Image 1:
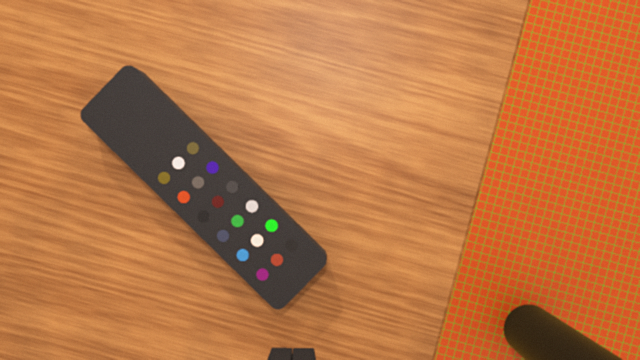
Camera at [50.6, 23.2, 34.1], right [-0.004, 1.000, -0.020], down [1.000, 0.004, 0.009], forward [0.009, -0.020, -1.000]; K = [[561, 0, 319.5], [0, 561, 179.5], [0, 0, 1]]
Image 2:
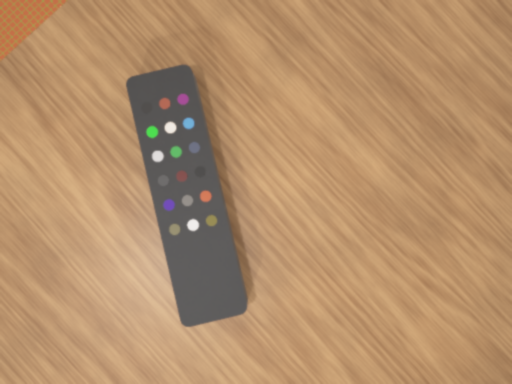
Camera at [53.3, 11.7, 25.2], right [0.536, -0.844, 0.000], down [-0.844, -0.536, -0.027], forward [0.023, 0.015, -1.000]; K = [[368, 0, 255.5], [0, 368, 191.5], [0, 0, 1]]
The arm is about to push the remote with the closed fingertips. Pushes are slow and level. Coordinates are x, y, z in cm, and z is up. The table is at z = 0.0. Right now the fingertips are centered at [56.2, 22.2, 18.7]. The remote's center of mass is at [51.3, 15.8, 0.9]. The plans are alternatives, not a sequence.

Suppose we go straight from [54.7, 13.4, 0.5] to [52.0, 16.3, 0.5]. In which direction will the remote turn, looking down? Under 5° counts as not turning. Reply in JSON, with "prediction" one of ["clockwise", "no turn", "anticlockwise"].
{"prediction": "anticlockwise"}

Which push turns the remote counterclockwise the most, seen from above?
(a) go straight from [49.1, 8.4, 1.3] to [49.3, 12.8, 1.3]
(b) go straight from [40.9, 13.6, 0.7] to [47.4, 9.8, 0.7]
(b)

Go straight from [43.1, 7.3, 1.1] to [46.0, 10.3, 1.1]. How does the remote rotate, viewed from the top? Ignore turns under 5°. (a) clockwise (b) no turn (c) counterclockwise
b

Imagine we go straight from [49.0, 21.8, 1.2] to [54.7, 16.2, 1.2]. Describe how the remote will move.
It slides, and turns clockwise by about 40° (seen from above).

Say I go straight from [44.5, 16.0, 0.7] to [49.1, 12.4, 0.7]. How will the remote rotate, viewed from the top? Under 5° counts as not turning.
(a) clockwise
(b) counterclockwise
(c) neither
b

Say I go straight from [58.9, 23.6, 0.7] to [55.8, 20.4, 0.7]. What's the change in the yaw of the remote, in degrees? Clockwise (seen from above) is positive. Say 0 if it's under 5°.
0

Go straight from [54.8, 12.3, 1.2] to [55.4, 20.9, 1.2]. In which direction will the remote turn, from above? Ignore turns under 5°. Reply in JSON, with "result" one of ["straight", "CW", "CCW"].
{"result": "CCW"}

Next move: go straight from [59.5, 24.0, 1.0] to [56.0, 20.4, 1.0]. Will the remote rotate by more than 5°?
No
